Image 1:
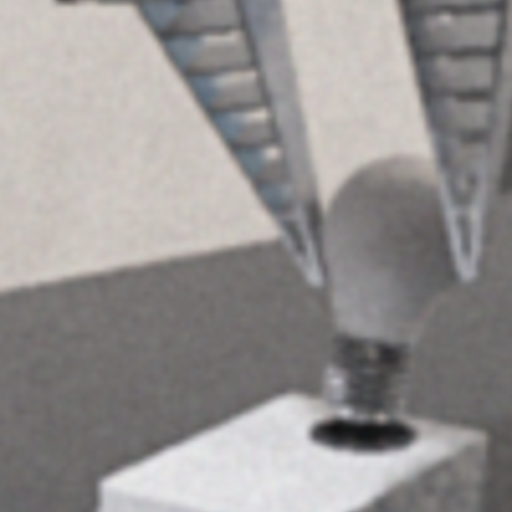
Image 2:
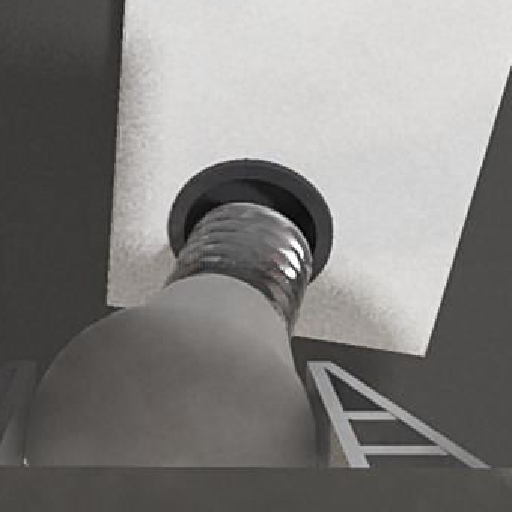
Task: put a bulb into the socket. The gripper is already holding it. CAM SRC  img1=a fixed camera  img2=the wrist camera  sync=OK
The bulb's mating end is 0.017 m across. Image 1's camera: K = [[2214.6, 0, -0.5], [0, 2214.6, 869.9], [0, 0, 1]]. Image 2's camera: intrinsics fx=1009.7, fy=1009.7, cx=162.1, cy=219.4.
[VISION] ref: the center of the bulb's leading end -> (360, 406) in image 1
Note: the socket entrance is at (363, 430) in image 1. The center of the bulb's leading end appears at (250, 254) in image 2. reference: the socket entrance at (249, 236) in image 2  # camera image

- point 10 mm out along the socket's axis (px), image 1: (366, 383)
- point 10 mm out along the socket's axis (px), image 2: (242, 279)
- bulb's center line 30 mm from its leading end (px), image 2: (186, 408)
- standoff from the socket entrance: 5.2 mm
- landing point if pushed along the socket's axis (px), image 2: (253, 232)
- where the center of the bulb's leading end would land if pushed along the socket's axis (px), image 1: (359, 431)

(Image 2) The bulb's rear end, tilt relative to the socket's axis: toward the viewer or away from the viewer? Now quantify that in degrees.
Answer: away, 1 degree

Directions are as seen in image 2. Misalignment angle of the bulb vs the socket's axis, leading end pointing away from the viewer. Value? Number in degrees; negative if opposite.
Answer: -1

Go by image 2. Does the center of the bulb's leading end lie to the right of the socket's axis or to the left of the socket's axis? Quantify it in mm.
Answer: right, 0.5 mm

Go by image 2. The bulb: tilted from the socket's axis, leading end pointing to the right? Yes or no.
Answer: yes

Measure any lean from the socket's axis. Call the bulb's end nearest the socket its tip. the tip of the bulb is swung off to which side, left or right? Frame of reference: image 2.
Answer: right
